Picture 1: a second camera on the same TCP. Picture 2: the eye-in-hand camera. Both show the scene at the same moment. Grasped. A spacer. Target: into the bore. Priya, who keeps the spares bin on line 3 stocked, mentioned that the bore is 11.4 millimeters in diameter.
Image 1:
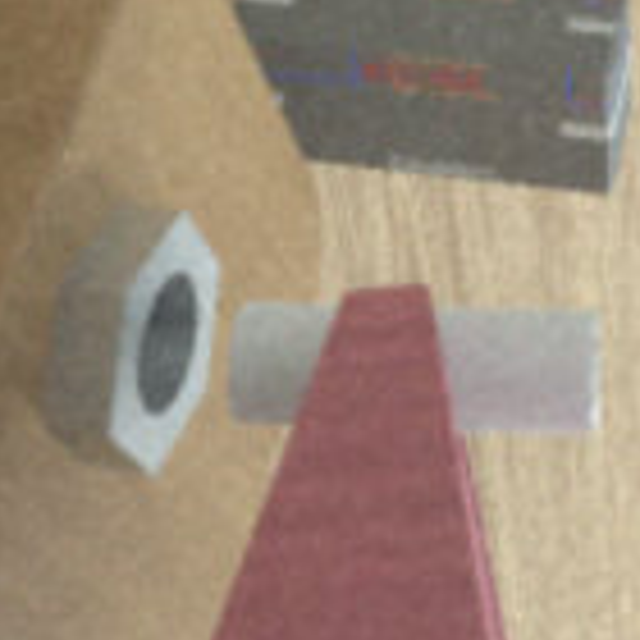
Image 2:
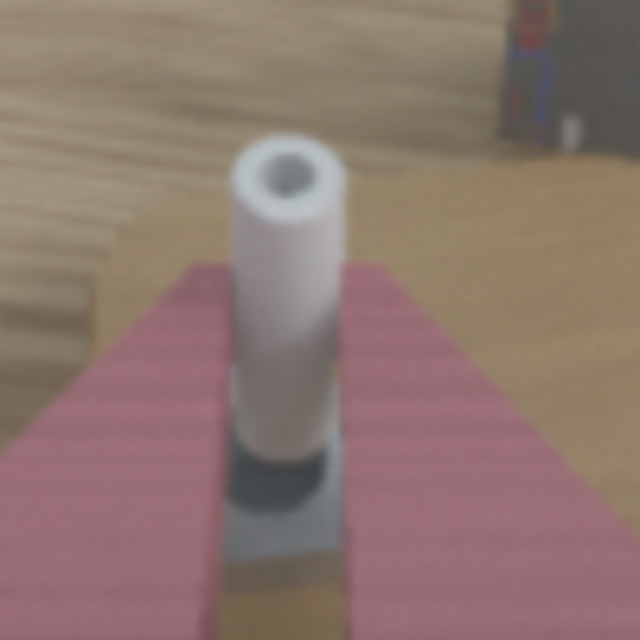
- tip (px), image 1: (244, 362)
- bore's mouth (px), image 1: (169, 343)
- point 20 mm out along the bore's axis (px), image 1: (409, 377)
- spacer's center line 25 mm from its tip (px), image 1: (555, 371)
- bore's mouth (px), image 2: (269, 452)
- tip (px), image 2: (284, 414)
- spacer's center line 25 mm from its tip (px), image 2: (287, 204)
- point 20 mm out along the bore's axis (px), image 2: (265, 318)
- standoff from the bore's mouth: 6.1 mm
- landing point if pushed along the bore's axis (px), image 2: (285, 452)
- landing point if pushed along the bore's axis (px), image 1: (173, 352)
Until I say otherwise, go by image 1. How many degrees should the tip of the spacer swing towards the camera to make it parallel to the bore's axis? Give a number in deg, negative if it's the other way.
-4
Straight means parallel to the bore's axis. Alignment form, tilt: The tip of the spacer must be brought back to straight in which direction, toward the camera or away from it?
The tip must be brought back 4° away from the camera.
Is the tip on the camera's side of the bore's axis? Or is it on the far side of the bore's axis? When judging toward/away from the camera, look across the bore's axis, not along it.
far side
